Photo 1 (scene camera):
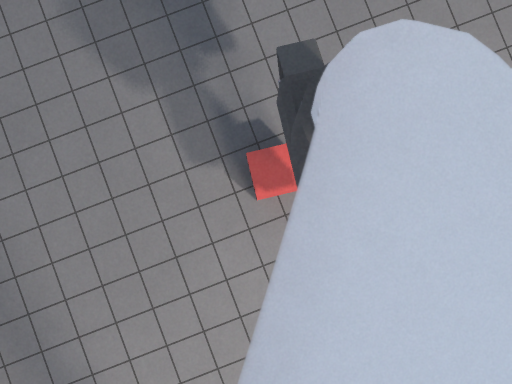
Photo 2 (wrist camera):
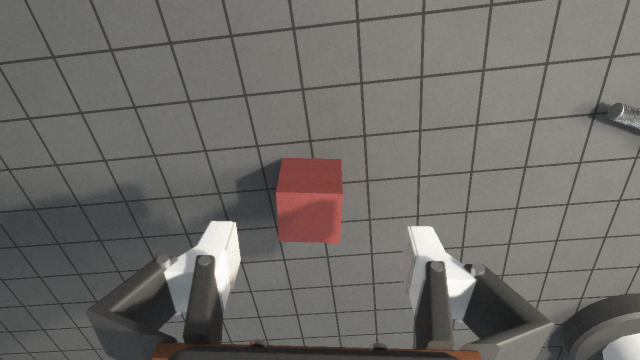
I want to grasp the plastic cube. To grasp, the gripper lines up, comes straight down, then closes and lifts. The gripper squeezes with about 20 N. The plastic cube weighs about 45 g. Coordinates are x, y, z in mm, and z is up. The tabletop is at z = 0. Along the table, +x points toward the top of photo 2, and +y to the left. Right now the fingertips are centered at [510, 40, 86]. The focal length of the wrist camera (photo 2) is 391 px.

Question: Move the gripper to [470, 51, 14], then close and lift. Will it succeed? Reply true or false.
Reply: true

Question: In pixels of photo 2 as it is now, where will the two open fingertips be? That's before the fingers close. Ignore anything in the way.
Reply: [250, 209] and [361, 211]

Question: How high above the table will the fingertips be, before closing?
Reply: 14 mm

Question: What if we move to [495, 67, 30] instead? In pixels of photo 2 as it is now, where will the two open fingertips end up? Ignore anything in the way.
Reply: [213, 192] and [338, 195]

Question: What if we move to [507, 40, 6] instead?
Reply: [264, 153] and [382, 156]

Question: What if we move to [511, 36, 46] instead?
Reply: [260, 186] and [398, 189]

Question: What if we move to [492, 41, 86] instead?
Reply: [241, 269] and [398, 273]
